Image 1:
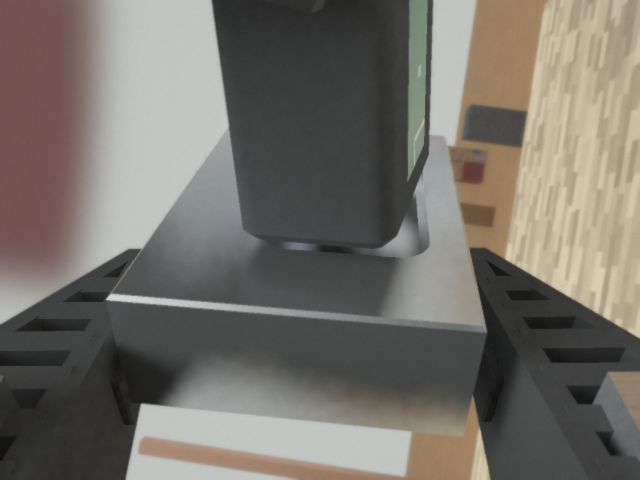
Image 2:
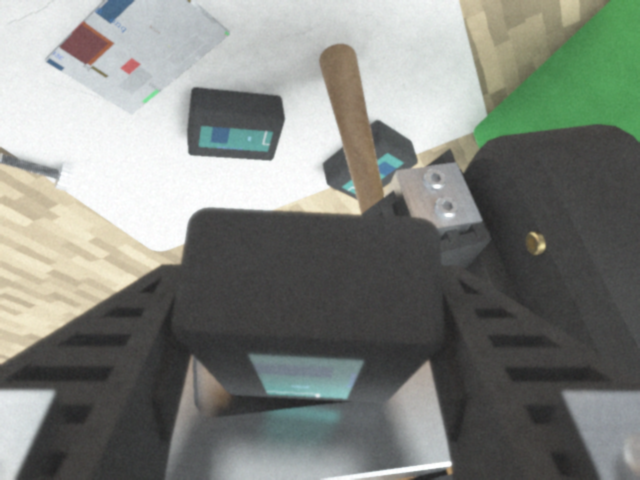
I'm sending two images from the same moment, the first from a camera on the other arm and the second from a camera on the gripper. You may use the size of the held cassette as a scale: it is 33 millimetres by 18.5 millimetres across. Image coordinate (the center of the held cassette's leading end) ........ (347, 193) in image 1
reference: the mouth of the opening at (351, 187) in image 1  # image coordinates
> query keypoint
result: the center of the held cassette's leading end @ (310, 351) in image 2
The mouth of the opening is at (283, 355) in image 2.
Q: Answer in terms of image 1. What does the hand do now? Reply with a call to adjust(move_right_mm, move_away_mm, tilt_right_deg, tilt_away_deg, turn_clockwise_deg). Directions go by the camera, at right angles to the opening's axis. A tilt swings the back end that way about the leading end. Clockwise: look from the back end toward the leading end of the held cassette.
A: adjust(0.5, 5.3, 5, -4, -10)
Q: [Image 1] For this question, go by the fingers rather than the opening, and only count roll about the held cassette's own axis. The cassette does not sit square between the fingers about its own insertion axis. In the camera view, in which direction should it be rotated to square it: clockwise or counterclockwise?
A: Counterclockwise
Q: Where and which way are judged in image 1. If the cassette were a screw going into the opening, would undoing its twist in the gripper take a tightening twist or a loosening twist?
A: It would take a loosening twist of 3 degrees.
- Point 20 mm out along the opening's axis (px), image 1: (359, 45)
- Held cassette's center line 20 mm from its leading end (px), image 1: (341, 39)
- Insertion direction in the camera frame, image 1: [-0.02, 0.85, 0.53]
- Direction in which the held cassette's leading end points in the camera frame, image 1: [0.06, 0.88, 0.46]
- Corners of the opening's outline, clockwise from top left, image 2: (190, 314), (361, 298), (379, 398), (194, 420)
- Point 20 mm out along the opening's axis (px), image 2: (285, 320)
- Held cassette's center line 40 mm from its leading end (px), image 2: (310, 288)
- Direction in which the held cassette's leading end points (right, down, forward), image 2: [-0.01, 0.38, 0.93]
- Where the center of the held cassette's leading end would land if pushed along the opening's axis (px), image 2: (309, 354)
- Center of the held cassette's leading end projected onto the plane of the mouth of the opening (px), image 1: (347, 204)
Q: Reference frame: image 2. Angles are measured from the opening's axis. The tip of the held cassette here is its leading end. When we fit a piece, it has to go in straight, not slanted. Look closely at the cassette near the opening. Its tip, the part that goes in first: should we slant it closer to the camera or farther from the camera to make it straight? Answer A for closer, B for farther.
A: A
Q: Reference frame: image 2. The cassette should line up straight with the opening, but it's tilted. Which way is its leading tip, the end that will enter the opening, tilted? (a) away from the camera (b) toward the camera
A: a
